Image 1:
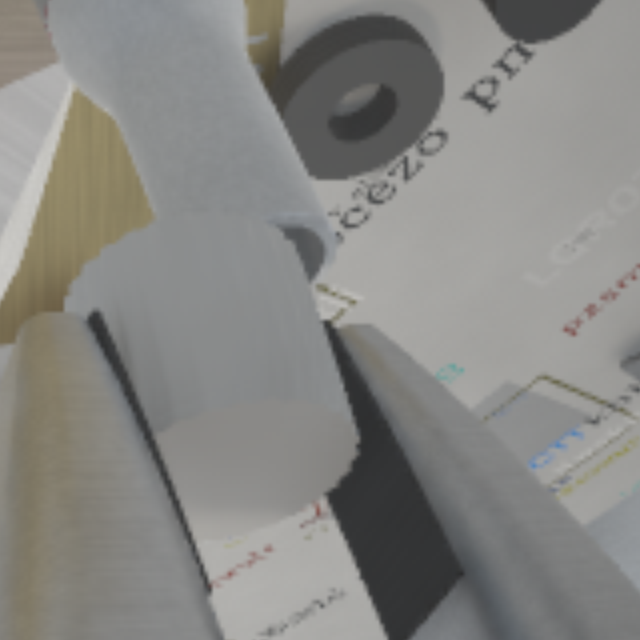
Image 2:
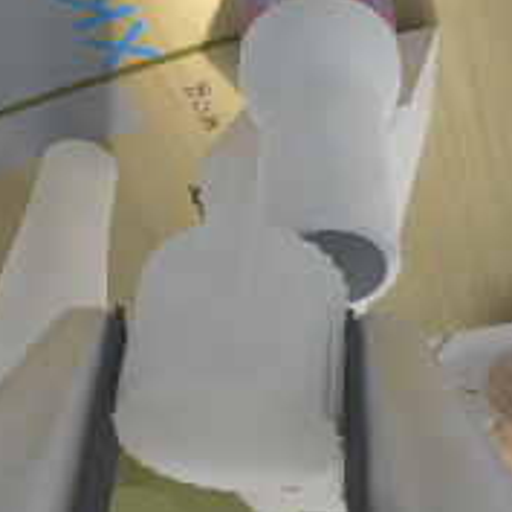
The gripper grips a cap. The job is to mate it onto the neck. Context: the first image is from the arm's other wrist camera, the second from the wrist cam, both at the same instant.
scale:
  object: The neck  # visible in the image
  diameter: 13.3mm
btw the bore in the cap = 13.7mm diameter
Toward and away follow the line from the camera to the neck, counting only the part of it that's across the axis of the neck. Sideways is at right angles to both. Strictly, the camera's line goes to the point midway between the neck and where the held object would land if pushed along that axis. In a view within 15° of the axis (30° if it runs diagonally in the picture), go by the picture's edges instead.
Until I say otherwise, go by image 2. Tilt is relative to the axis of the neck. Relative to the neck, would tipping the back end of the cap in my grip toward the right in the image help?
Yes
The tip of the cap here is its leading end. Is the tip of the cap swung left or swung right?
It's swung right.
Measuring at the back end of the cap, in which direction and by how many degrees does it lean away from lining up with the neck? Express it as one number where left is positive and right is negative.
+4°
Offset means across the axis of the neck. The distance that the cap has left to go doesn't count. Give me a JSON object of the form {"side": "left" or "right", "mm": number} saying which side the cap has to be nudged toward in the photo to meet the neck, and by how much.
{"side": "right", "mm": 7.7}
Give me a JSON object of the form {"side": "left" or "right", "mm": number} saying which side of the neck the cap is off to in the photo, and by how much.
{"side": "left", "mm": 7.7}
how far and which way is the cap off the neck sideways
7.7 mm left
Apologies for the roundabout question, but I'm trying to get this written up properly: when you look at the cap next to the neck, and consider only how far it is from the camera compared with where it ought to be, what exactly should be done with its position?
Move it closer to the camera
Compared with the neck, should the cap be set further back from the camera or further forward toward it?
Further forward
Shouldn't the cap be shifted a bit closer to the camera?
Yes
